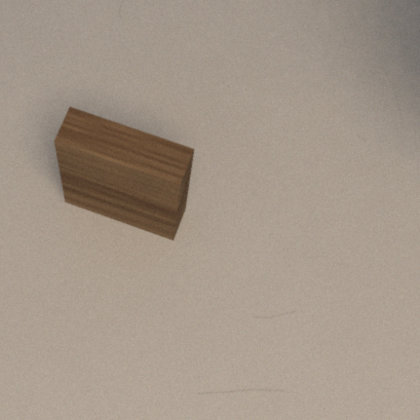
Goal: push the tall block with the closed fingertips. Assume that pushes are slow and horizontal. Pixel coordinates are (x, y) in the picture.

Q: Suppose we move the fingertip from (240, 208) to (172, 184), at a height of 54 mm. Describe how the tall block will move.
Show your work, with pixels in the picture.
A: In the picture, it goes mostly left.
The center of mass is at (124, 177). Projected to the push's height, it's at (124, 168).
The push's line passes through the center of mass.
Pushing left, through the center of mass, slides it with almost no turn.
Answer: It slides along with almost no turn.
